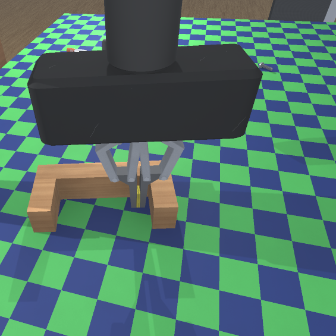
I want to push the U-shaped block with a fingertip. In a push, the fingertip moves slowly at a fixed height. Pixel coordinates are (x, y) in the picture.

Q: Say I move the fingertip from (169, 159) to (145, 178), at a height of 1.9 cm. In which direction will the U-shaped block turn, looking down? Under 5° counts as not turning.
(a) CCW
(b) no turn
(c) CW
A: c
